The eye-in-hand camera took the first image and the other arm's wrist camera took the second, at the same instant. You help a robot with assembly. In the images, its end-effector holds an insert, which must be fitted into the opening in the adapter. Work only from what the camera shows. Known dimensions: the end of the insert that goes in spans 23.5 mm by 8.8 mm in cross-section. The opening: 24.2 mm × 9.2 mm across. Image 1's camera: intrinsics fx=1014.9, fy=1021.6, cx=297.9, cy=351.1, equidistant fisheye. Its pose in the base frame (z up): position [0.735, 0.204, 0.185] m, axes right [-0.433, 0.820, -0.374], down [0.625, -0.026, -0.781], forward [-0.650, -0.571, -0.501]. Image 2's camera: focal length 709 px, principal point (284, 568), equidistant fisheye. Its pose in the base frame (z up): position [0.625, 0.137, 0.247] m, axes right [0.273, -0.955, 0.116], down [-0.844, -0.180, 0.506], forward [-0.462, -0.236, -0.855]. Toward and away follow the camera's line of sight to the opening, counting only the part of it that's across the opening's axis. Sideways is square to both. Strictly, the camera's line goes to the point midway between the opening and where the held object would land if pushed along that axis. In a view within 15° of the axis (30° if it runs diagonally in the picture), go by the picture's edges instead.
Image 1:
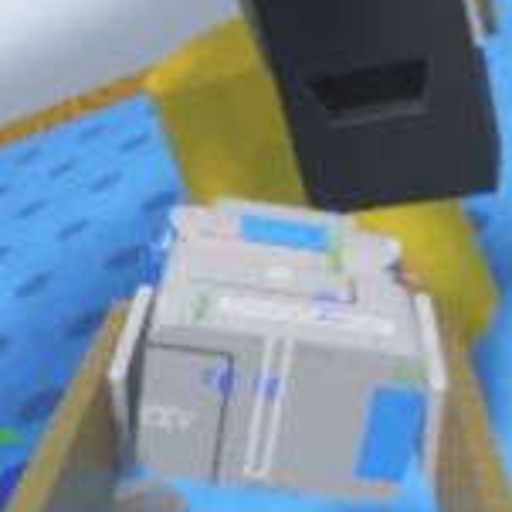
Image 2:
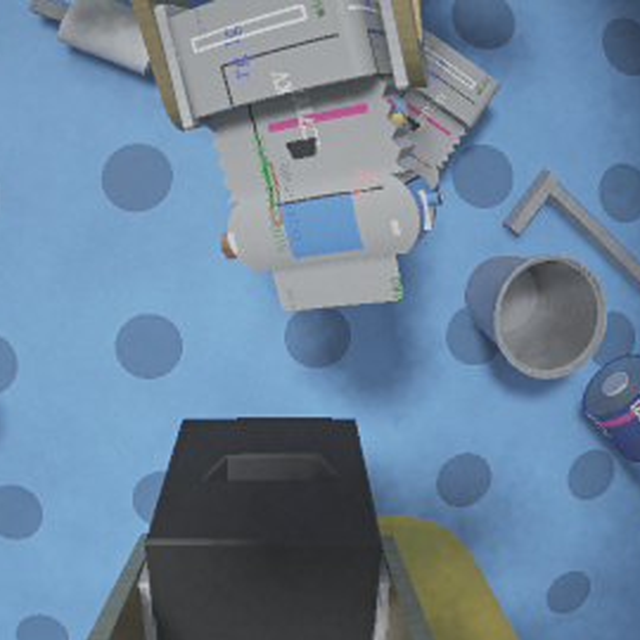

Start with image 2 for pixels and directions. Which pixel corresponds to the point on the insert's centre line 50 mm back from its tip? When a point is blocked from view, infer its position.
(285, 34)

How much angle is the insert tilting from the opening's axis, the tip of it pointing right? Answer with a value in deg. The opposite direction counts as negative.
+14

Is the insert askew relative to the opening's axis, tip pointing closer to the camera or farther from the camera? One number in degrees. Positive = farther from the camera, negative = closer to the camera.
0

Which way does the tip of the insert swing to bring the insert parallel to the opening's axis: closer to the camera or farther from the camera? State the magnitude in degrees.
0°

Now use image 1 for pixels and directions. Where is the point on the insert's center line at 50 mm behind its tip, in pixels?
(280, 385)

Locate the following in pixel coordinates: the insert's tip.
(279, 229)

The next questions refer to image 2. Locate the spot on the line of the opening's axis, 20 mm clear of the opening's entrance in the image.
(271, 364)

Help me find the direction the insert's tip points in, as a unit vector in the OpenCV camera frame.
[0.23, 0.80, 0.56]

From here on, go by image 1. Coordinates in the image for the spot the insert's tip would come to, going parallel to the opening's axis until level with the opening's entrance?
(314, 166)

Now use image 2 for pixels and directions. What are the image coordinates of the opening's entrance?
(272, 466)

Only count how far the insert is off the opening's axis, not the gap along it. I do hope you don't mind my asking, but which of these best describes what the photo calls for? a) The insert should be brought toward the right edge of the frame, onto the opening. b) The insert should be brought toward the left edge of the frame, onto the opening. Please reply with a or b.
b

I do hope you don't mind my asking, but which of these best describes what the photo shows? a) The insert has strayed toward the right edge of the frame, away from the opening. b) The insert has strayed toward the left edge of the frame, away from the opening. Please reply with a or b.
a

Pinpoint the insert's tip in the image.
(349, 298)

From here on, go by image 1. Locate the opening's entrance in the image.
(370, 93)

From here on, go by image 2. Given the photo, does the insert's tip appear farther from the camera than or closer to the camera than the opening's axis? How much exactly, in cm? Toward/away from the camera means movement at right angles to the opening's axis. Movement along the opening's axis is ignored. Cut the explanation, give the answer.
farther, 1.29 cm

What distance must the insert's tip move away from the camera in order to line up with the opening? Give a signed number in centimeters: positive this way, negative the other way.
-1.29

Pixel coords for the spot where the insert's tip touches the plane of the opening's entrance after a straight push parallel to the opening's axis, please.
(343, 438)

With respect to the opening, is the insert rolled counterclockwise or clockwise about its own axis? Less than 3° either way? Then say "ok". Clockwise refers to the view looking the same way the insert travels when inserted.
clockwise

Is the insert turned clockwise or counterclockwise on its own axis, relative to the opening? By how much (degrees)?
clockwise, 24°

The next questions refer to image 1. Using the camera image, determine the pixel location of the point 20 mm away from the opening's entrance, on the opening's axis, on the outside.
(352, 128)

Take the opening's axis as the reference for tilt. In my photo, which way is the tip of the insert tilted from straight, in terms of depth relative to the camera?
Away from the camera

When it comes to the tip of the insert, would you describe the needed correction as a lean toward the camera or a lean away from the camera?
Toward
